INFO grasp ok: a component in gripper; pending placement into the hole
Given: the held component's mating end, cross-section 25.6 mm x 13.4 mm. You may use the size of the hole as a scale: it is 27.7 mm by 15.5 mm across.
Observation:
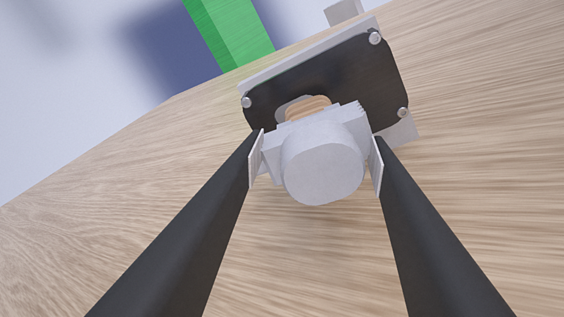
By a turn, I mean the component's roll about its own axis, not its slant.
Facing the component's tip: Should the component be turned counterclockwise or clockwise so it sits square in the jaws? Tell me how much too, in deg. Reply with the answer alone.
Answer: counterclockwise, 21°
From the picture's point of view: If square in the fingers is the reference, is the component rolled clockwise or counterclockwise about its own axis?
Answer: counterclockwise
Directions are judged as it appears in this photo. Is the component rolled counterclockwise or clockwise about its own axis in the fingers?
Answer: counterclockwise
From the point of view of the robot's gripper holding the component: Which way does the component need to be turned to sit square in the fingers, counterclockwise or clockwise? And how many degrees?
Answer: clockwise, 21°
